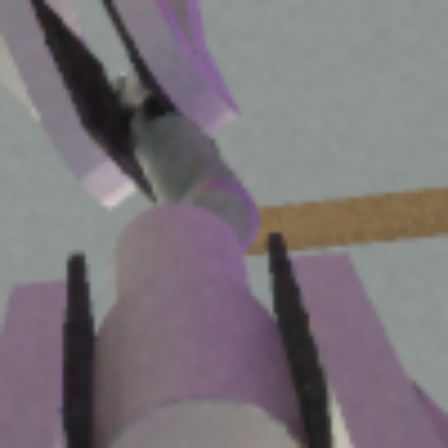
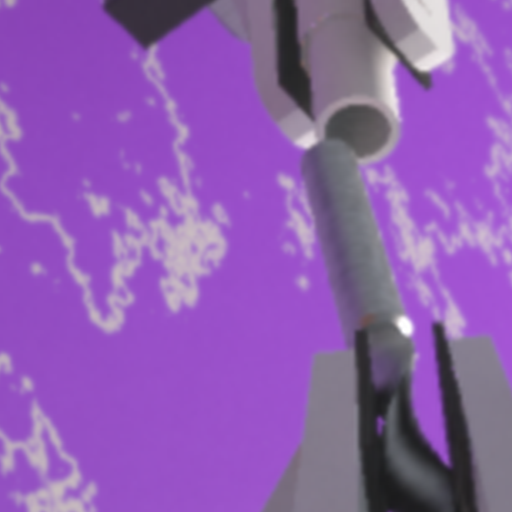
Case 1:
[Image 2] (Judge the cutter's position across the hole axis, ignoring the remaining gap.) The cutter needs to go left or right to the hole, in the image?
Right

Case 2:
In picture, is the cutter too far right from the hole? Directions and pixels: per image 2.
No

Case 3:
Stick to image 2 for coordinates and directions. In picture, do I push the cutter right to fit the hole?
Yes

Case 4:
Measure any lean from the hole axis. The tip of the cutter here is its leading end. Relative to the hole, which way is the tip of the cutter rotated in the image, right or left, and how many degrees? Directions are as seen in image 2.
Left, 7 degrees

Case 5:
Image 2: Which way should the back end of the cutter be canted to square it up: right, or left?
It should be canted left.

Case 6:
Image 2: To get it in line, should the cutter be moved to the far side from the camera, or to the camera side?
To the camera side, 0.6 mm.
